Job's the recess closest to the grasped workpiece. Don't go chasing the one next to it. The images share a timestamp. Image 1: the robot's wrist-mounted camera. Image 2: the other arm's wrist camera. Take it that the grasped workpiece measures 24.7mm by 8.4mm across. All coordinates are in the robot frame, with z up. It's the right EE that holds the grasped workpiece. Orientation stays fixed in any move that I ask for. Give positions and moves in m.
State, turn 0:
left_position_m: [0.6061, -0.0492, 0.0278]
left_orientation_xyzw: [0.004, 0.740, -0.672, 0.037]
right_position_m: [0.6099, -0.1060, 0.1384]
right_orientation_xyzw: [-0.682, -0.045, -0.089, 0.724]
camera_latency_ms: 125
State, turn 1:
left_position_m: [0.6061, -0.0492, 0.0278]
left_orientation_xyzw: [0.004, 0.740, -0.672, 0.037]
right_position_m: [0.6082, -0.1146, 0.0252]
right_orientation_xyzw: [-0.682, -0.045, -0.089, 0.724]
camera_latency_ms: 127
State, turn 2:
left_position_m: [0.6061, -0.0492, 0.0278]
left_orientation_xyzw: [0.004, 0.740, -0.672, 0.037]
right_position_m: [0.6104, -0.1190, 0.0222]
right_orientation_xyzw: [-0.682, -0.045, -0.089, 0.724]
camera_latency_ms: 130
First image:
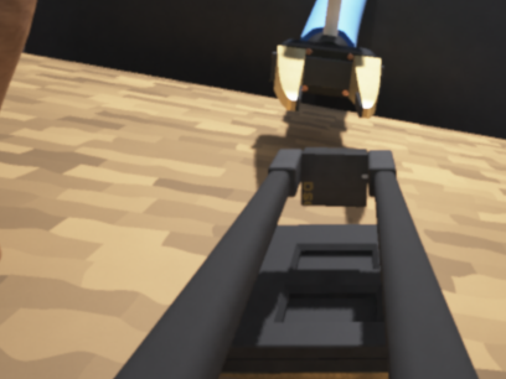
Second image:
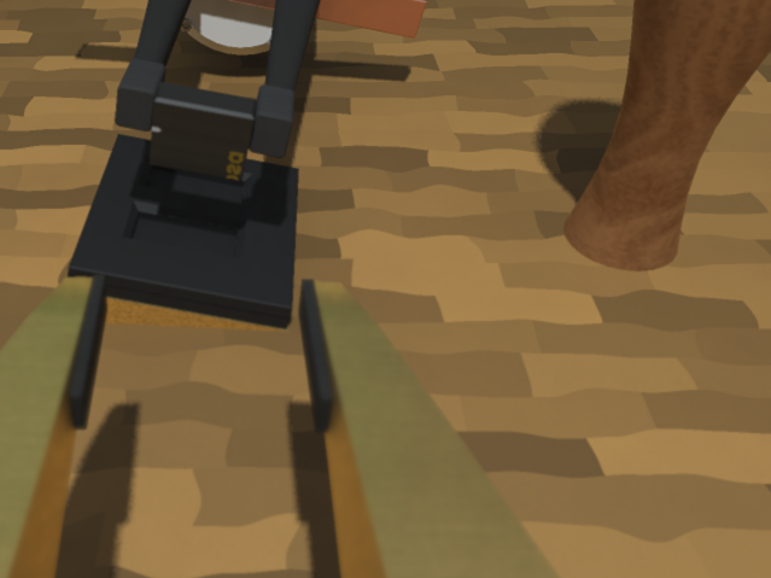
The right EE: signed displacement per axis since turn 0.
[0.0005, -0.0130, -0.1162]

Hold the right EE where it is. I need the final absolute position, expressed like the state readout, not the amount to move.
[0.6104, -0.1190, 0.0222]
